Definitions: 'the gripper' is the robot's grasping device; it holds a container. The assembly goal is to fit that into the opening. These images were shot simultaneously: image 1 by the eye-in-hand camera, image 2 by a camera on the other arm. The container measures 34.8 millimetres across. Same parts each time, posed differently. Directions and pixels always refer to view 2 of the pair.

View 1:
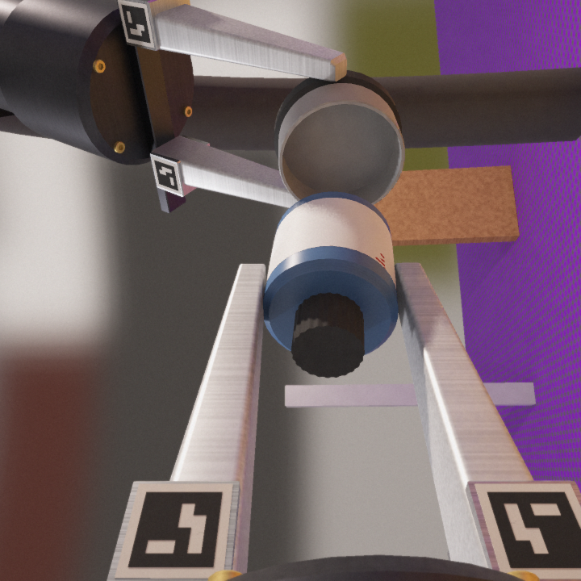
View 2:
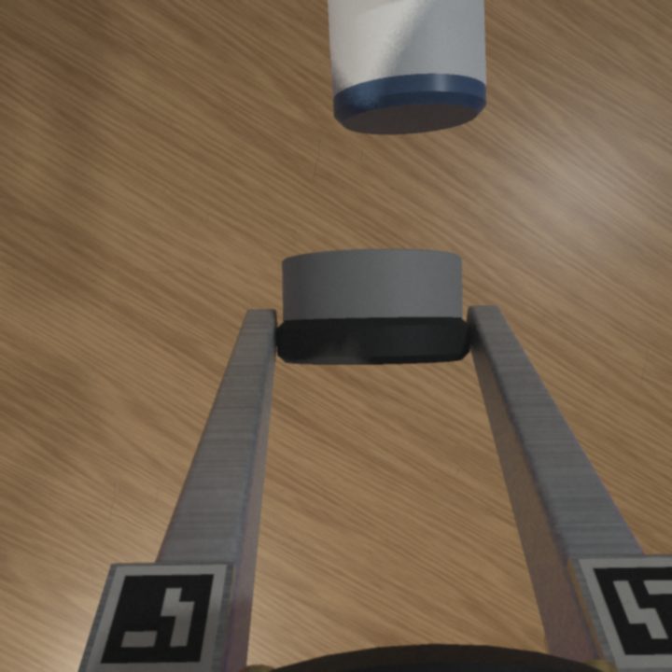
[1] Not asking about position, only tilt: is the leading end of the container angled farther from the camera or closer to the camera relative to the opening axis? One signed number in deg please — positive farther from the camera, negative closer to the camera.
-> 6
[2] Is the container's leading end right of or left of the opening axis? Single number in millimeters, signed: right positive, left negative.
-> 9.5
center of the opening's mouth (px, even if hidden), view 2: [371, 259]

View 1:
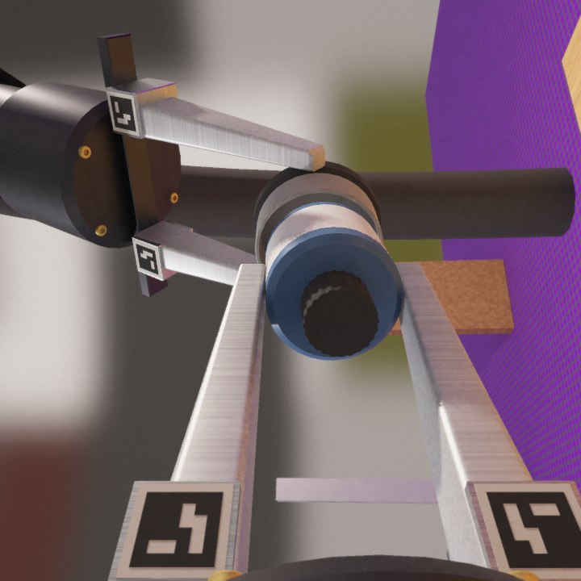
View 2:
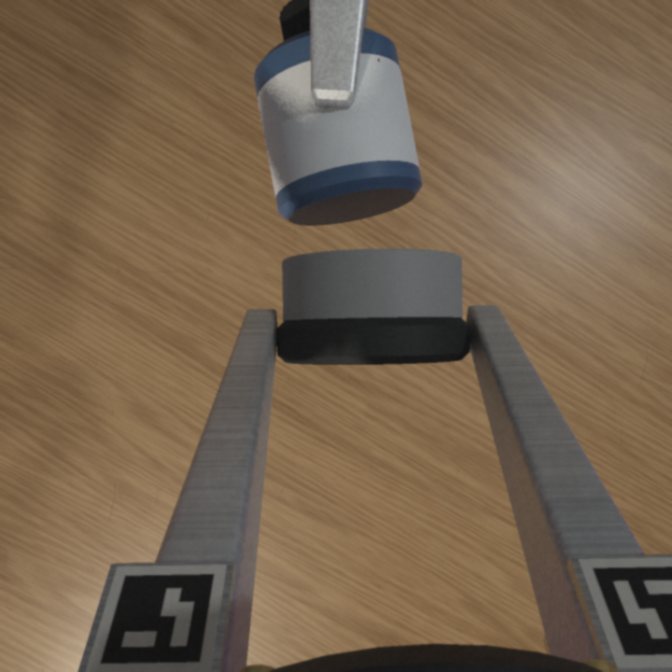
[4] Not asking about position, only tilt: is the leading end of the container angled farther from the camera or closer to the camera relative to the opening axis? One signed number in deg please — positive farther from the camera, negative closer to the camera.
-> -2
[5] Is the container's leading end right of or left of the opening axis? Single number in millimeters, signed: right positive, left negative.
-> -4.4
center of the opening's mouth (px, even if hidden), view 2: [371, 259]

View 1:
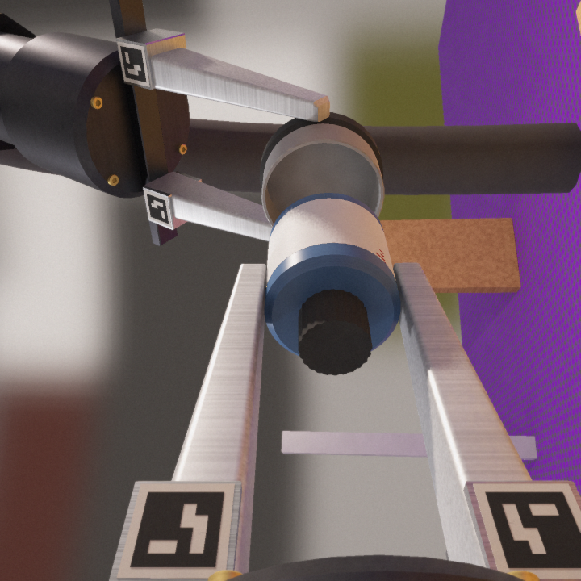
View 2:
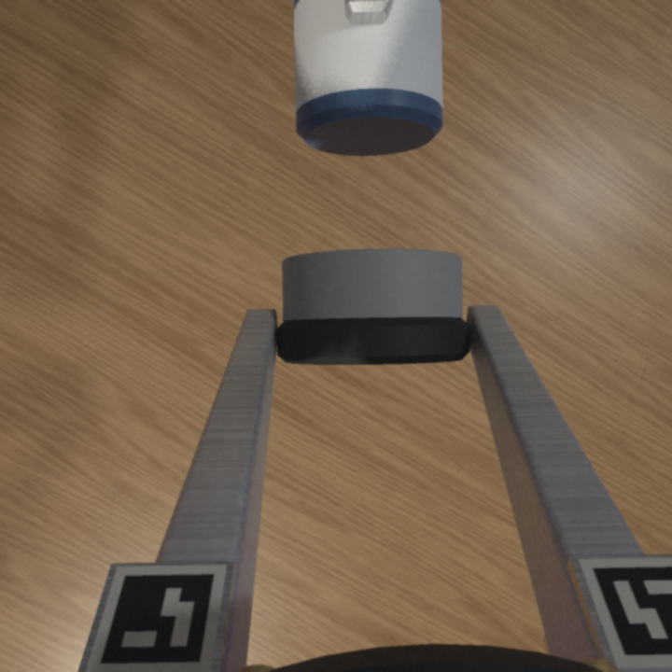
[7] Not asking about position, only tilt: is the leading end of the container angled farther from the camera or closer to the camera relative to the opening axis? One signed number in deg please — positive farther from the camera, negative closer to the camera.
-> 0
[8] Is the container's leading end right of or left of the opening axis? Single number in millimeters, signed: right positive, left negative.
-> 0.0
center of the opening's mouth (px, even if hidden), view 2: [371, 259]
